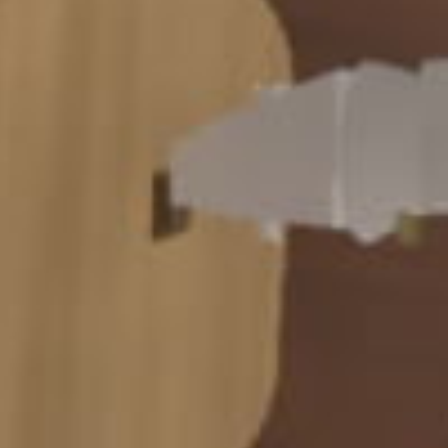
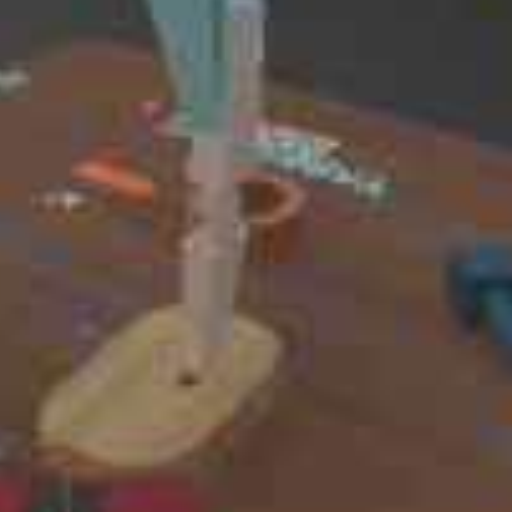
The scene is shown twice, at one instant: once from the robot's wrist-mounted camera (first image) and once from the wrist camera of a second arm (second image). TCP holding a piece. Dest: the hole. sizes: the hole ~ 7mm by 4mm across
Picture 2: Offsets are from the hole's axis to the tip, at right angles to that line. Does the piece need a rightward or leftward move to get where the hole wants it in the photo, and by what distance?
Leftward, 3 mm
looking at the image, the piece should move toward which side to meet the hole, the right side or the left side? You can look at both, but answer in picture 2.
the left side
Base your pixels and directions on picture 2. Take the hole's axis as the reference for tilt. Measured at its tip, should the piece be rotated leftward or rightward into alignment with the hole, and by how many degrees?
Rightward, 8°
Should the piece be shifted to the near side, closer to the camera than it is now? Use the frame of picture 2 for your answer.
Yes
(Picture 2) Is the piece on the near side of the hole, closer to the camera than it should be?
No
